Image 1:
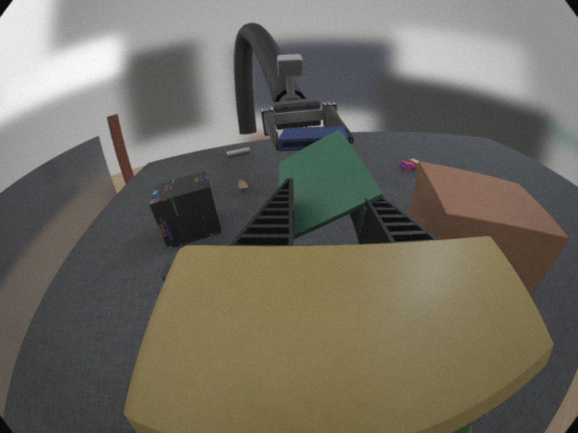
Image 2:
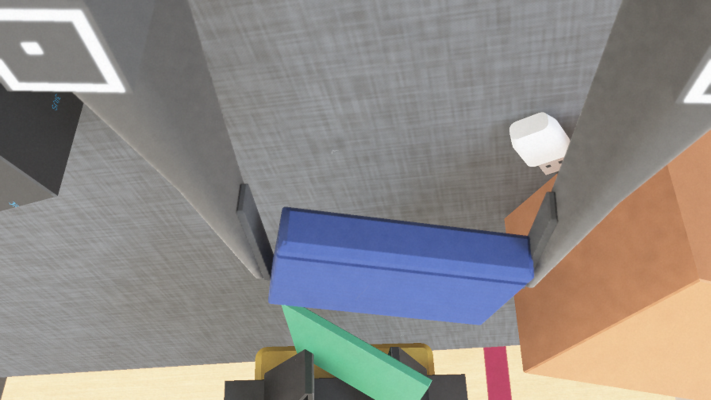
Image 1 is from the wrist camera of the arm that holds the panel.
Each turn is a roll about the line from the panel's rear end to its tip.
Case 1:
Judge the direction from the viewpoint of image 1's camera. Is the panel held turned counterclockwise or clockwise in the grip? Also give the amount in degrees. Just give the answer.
counterclockwise, 32°

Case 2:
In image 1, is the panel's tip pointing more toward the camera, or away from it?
away
